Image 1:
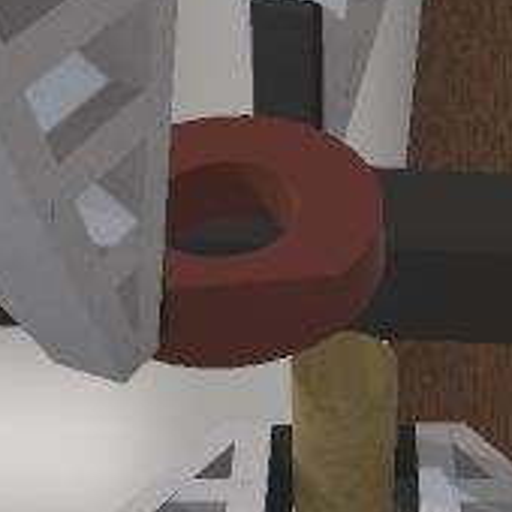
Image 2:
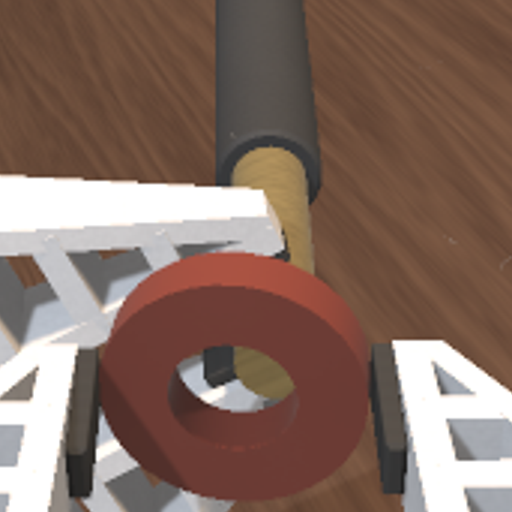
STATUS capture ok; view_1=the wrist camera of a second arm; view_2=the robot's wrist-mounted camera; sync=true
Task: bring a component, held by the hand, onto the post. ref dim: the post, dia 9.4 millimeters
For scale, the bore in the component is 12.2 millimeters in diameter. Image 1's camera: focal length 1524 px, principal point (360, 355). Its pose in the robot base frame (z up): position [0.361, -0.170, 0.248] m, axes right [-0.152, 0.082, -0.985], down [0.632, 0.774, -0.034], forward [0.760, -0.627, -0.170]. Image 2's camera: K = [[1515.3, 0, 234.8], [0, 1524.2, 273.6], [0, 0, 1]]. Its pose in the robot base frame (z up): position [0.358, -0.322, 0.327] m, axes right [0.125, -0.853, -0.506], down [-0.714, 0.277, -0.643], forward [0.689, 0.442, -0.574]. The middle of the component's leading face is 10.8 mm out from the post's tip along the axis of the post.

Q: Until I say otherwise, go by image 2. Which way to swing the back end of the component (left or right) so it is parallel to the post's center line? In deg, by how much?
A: Right, 7 degrees

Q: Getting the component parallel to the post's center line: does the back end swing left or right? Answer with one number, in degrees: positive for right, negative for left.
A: 7

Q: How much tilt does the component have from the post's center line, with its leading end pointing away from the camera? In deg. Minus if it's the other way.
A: 0

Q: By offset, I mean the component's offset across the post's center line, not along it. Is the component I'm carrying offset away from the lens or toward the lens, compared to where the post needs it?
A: It's offset toward the lens.

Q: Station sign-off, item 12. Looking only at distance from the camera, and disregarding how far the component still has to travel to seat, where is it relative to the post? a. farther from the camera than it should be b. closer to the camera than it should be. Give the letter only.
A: b

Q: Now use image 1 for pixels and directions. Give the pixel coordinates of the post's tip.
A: (344, 363)

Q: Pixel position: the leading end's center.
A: (230, 263)

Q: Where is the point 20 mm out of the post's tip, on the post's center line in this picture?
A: (346, 165)

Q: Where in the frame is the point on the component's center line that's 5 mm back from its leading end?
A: (224, 215)

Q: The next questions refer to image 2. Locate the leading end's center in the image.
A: (238, 361)

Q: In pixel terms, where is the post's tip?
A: (278, 363)

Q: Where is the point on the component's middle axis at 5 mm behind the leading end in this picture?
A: (233, 393)

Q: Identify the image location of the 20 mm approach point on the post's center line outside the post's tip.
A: (285, 491)

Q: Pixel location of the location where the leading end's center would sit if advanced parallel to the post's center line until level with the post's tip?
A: (237, 297)

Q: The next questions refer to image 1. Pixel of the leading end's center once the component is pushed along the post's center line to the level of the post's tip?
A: (235, 366)

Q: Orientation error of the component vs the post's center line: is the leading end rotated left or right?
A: Right

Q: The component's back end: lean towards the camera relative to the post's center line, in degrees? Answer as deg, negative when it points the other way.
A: 6

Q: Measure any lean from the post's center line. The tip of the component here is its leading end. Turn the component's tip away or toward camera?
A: toward
